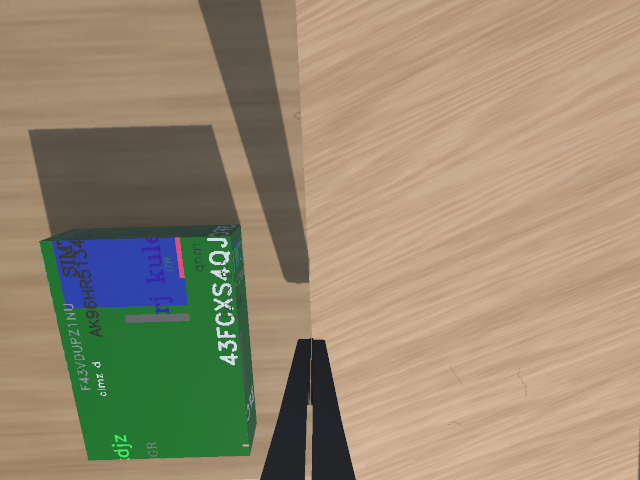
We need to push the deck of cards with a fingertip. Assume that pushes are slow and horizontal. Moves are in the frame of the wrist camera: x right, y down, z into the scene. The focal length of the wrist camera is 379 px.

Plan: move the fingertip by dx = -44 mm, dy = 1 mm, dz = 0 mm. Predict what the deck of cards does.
It slides along with almost no turn.

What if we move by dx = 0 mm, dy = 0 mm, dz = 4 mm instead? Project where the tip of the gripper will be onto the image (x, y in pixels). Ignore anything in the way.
(311, 343)

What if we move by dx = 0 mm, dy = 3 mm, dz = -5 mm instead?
(311, 356)

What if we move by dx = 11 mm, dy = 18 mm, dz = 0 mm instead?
(341, 391)
